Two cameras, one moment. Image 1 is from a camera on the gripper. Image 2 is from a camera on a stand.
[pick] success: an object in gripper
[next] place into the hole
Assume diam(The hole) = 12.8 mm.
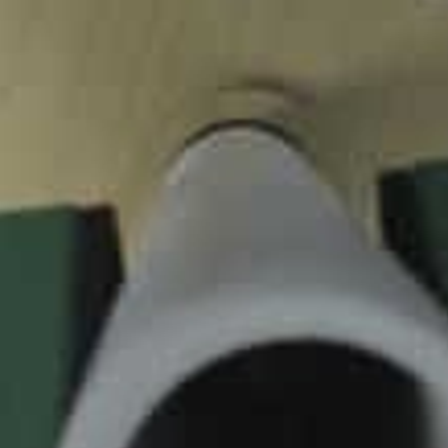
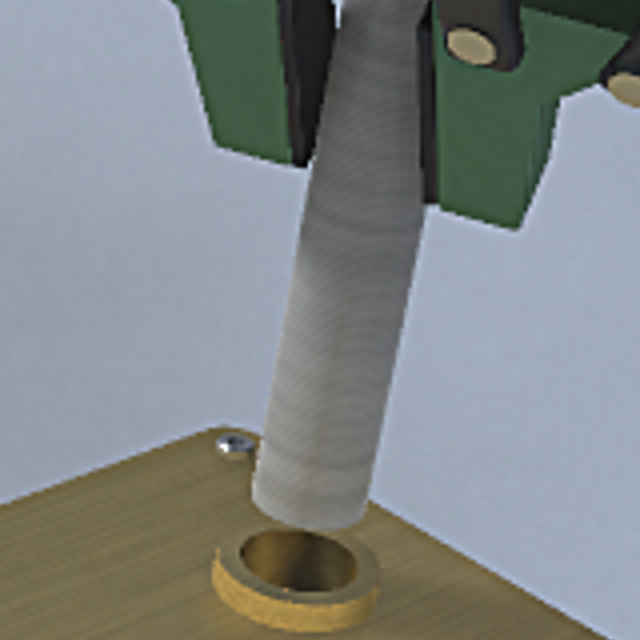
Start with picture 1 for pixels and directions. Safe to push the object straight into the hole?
Yes. It's lined up and straight, so guide it straight in.
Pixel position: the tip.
x=240, y=207
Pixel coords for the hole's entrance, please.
x=241, y=196
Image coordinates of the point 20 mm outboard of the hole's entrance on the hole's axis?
x=246, y=226
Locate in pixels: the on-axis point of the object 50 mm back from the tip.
x=264, y=337
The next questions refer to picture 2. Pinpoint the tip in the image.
x=308, y=499
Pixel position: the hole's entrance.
x=299, y=560
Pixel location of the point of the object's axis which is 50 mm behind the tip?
x=393, y=63
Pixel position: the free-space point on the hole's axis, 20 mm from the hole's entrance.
x=330, y=396
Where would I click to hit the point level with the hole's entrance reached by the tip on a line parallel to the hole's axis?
x=297, y=560
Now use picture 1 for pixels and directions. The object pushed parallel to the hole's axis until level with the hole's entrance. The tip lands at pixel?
x=239, y=198
